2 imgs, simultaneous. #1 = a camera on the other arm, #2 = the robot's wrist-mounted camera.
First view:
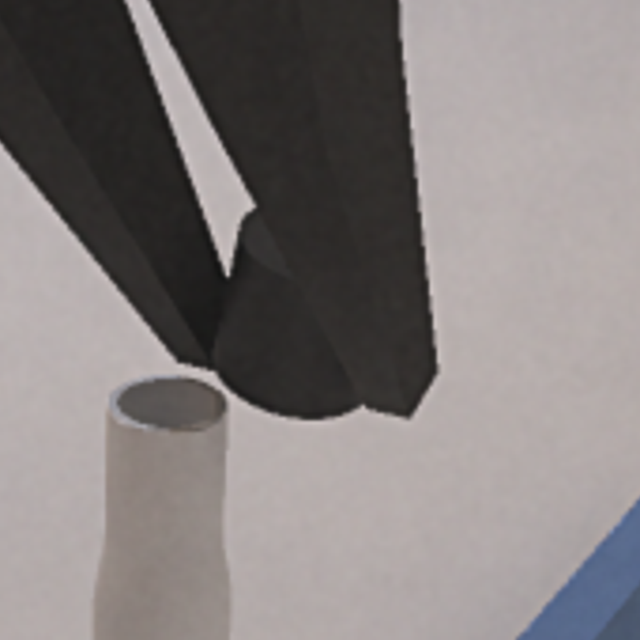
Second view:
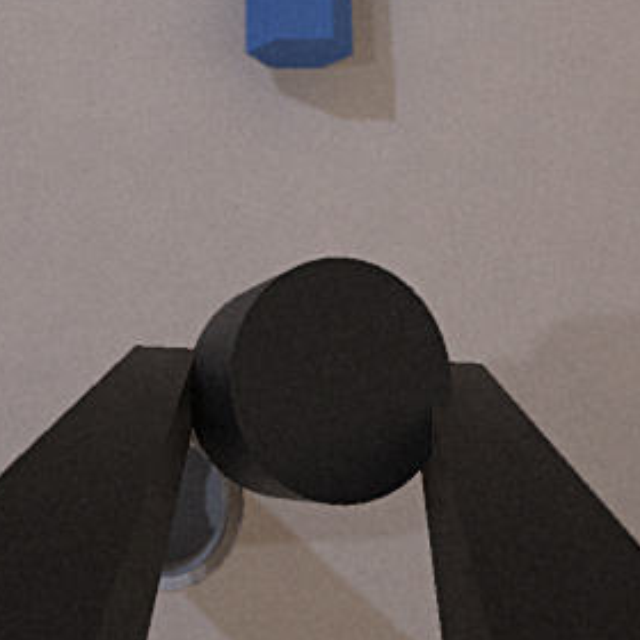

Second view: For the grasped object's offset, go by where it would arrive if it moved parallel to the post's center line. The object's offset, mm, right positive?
12.1 mm
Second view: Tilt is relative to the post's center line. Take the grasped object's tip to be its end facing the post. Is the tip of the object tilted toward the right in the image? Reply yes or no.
no
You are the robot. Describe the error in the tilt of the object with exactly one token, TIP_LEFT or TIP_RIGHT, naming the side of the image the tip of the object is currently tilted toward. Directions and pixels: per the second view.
TIP_LEFT
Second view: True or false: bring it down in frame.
True
